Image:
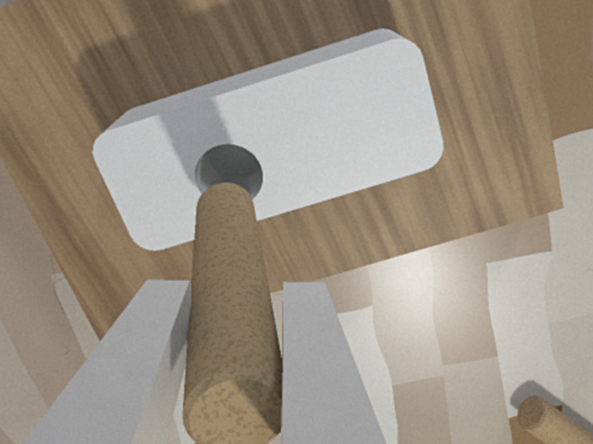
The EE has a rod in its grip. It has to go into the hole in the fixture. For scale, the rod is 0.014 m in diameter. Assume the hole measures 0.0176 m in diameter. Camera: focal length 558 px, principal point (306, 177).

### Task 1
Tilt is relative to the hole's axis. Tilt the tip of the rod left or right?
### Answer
Right
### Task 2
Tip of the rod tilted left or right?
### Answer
Left
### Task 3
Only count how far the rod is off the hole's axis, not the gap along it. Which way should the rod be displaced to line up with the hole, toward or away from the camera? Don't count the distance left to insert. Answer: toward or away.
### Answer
toward
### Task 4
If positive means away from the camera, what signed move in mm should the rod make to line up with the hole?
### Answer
-4.6 mm
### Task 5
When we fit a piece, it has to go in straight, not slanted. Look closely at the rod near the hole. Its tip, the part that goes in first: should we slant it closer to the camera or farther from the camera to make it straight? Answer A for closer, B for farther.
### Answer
A
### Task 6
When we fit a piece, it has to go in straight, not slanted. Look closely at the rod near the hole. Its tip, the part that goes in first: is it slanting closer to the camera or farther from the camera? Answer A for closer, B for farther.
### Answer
B
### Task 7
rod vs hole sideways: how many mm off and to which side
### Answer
1.1 mm, right
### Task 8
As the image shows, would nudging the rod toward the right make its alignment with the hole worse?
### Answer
Yes
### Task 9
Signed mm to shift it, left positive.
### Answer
1.1 mm
